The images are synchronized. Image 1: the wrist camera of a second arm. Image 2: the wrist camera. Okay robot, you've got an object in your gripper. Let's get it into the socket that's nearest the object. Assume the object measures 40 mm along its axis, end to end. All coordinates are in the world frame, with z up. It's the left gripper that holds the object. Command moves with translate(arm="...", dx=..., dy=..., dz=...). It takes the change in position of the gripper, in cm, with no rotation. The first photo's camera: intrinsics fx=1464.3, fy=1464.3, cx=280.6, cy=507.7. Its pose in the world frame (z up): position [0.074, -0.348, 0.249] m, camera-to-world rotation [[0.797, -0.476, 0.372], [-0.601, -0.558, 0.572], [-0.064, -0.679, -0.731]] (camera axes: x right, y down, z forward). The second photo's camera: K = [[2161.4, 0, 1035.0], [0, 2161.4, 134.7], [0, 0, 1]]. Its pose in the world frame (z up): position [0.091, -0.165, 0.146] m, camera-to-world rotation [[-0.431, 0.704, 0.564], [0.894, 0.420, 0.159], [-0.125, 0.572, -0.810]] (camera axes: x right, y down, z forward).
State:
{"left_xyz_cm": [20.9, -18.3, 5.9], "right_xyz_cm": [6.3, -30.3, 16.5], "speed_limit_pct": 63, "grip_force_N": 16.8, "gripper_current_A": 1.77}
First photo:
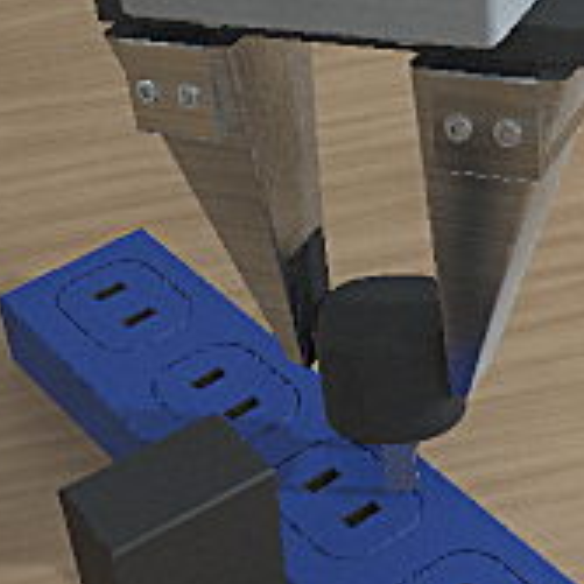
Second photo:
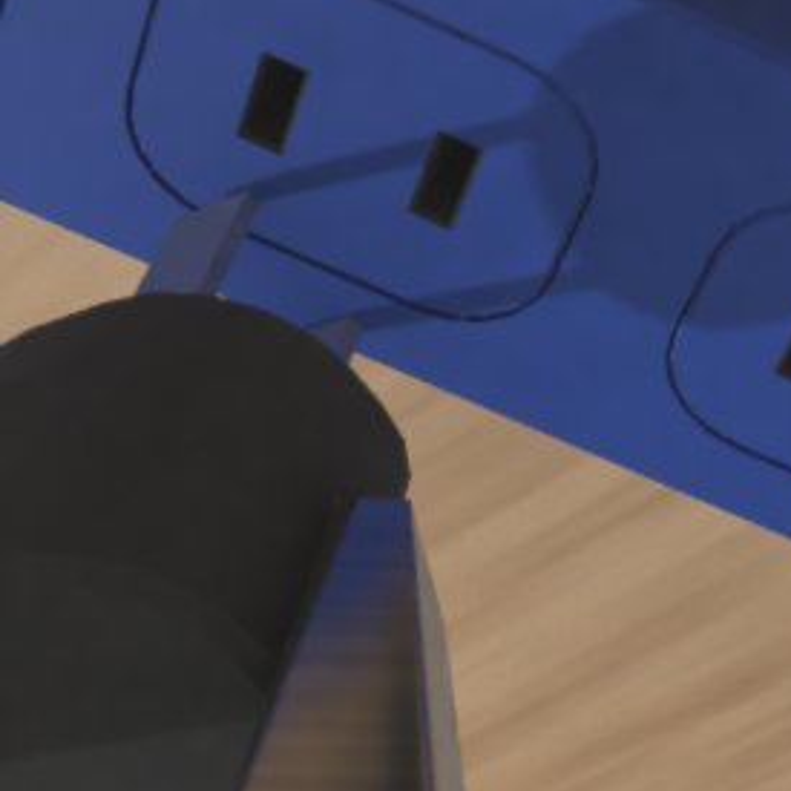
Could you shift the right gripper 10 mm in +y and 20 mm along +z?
translate(arm="right", dx=0.0, dy=1.0, dz=2.0)
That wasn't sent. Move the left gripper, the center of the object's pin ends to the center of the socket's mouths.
translate(arm="left", dx=-1.4, dy=0.3, dz=-0.1)
